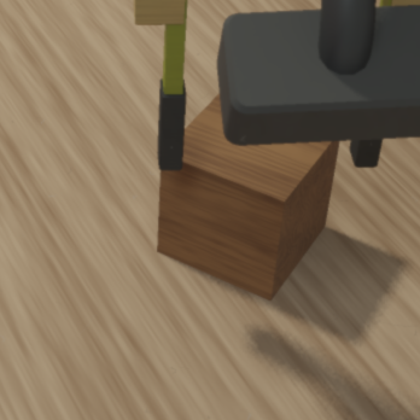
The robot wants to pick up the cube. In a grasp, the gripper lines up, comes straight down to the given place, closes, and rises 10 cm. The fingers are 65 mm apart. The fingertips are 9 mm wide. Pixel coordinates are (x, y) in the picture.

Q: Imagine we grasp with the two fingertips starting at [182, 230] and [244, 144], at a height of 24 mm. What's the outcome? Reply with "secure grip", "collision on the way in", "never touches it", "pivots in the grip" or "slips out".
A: secure grip
